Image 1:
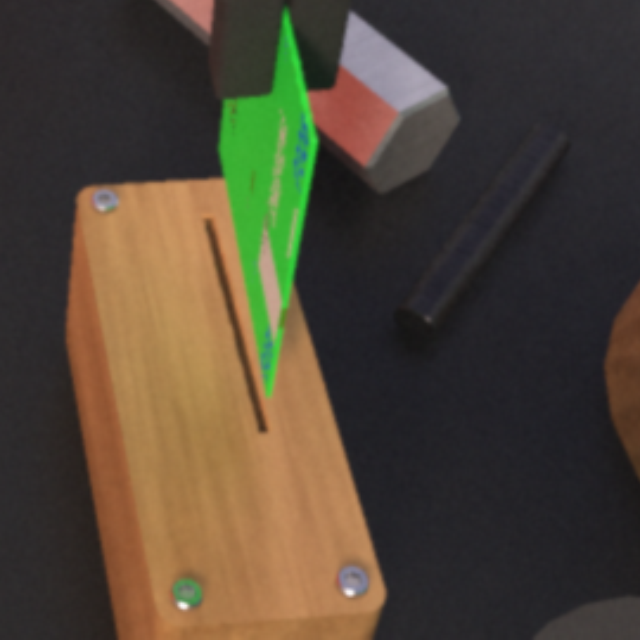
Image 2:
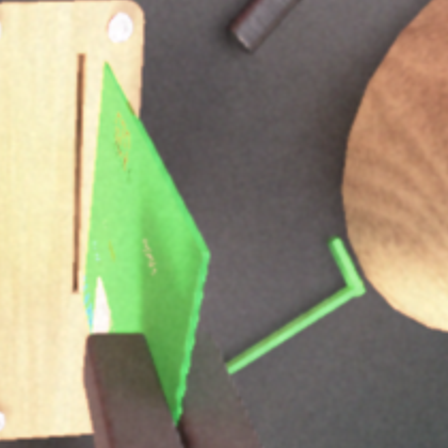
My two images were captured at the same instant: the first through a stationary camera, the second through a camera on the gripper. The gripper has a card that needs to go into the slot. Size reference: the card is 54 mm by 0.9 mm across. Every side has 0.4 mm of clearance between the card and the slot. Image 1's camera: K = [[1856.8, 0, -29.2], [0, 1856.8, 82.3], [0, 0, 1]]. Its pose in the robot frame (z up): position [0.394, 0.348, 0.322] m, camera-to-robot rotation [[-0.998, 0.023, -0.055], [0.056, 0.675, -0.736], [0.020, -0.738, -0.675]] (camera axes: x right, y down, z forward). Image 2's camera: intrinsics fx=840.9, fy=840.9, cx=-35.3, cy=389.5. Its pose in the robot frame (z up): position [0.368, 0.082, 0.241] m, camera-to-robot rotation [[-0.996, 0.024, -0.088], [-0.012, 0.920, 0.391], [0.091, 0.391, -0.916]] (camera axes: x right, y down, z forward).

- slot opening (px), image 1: [234, 317]
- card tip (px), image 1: [243, 268]
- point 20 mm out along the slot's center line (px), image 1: [246, 248]
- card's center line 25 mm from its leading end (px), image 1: [253, 200]
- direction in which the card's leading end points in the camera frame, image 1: [0.05, 0.57, 0.82]
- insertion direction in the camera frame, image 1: [-0.02, 0.74, 0.67]
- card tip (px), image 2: [93, 189]
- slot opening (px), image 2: [78, 179]
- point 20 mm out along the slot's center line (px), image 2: [99, 194]
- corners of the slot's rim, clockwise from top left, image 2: [78, 57], [85, 56], [79, 289], [72, 289]
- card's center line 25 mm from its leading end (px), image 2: [109, 239]
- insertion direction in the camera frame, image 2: [-0.09, -0.39, 0.92]
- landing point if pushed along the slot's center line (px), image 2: [79, 178]
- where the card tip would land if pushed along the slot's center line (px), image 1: [235, 317]
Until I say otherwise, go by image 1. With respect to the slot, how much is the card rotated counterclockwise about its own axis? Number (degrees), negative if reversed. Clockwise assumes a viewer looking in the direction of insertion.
-1
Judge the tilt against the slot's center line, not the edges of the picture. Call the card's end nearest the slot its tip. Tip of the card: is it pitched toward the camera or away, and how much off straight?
Away, 13°
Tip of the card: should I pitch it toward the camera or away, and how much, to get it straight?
Toward, 13°
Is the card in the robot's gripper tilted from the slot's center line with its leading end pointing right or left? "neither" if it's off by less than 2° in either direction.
neither
